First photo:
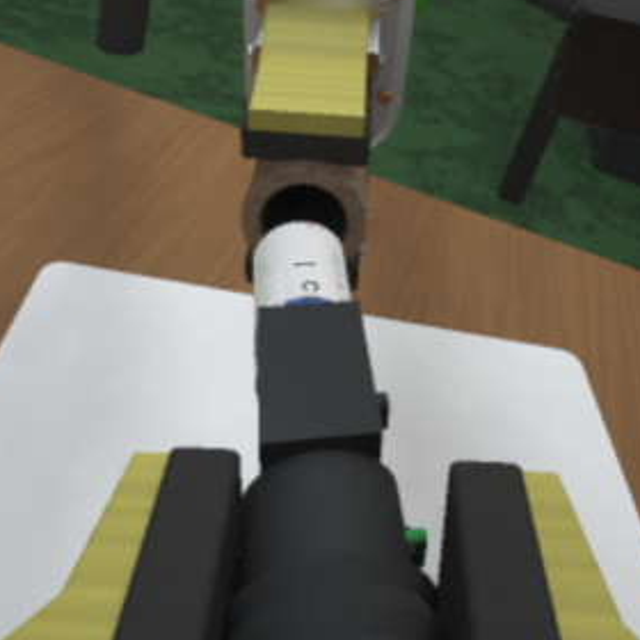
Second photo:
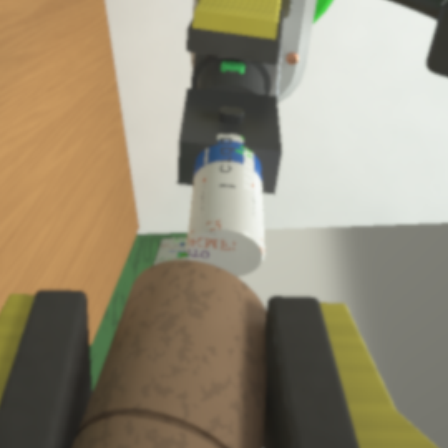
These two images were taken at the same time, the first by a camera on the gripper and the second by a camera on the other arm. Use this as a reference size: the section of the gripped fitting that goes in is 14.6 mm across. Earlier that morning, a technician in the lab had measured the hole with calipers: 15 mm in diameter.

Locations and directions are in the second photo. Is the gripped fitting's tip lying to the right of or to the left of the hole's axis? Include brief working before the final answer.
Leading end at (225, 254), hole at (197, 316)
Gap along the axis ≈ 13.3 mm
Pushed straight in, it lands at (213, 319)
Its miss has a component of 16.0 px right
Scale that way ≈ 6.27 px/mm
Offset = 16.0 / 6.27 = 2.6 mm
Answer: Right

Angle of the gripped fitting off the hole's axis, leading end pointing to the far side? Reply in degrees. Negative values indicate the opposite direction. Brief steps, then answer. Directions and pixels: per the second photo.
Leading end at (225, 254)
50 mm back along its center line: (230, 86)
If it were straight, that would be at (250, 113)
The difference has a component of 23.3 px to the near side
At about 3.16 px/mm, that's 23.3 / 3.16 = 7.4 mm
Its back end leans asin(7.4 / 50) = 9° that way, so its leading end points to the far side
Answer: 9

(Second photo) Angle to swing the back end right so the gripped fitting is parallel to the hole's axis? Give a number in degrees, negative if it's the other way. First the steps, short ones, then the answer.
Leading end at (225, 254)
50 mm back along its center line: (230, 86)
If it were straight, that would be at (250, 113)
The difference has a component of 24.8 px left
At about 3.66 px/mm, that's 24.8 / 3.66 = 6.8 mm
Its back end leans asin(6.8 / 50) = 8° that way, so its leading end points right
Answer: 8

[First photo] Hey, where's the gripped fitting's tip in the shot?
(298, 255)

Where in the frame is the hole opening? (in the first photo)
(303, 222)

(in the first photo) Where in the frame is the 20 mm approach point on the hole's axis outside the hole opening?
(292, 295)

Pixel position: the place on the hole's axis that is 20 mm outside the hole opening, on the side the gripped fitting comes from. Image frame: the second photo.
(216, 226)

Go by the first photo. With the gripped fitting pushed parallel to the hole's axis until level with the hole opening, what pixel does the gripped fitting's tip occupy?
(305, 210)

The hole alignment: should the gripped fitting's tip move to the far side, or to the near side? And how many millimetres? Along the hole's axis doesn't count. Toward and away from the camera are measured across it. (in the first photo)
2.6 mm to the far side
